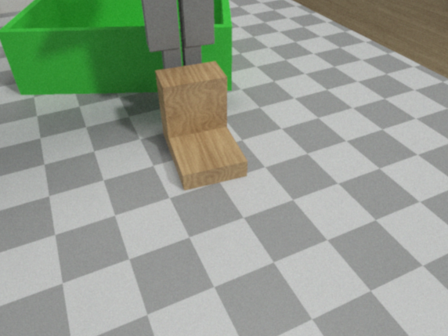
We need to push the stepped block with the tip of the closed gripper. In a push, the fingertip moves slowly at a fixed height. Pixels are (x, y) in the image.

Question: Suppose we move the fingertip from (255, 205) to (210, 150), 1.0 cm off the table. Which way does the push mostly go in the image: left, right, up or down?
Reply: up

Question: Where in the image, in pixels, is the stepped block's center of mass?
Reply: (196, 121)

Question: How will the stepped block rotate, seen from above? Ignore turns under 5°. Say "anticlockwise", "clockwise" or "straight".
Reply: straight
